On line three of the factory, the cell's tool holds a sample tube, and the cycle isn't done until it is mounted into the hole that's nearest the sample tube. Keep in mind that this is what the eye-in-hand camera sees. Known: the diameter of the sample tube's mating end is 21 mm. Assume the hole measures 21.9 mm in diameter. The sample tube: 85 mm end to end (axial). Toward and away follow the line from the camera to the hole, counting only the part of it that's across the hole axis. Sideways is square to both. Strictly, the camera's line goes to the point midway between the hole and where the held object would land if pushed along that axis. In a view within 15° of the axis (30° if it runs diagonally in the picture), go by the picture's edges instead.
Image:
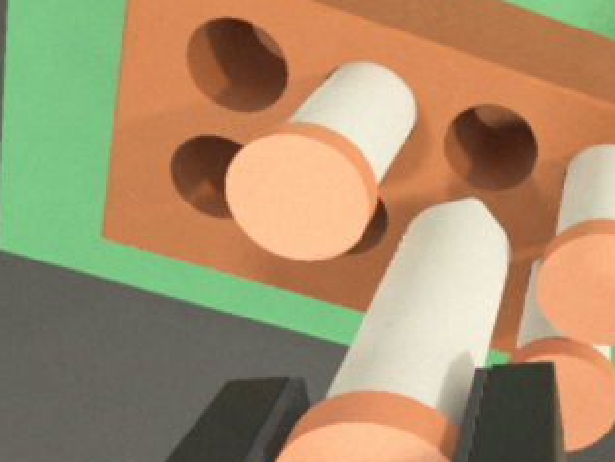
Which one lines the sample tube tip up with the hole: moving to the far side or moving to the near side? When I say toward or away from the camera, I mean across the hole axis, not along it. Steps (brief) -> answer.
Tip at x=472, y=208, hole at x=491, y=148
Gap along the axis ≈ 19.2 mm
Pushed straight in, it lands at x=485, y=172
Its miss has a component of 24.1 px to the far side
Scale that way ≈ 3.87 px/mm
Offset = 24.1 / 3.87 = 6.2 mm
Answer: Near side
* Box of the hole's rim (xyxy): [443, 104, 538, 191]
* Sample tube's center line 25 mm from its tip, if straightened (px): x=451, y=267
